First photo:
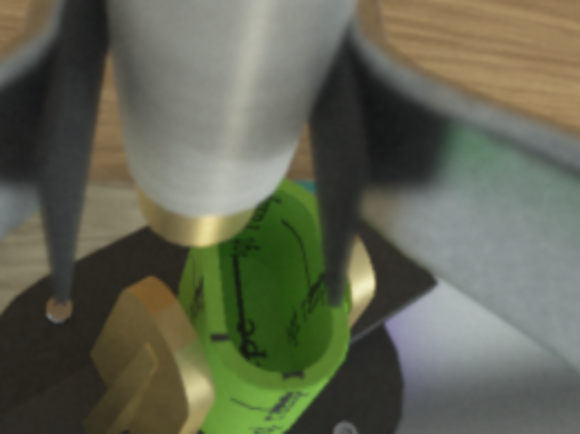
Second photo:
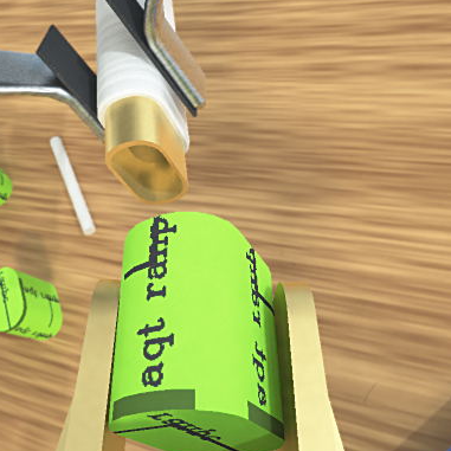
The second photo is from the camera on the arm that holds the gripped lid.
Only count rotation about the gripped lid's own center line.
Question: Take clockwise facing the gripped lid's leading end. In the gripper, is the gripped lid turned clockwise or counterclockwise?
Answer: Clockwise

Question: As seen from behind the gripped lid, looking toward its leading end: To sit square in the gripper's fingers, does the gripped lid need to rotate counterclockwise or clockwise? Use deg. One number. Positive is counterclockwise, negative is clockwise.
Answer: -27

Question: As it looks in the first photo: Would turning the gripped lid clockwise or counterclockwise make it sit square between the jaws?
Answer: Counterclockwise

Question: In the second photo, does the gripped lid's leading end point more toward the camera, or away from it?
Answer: Away
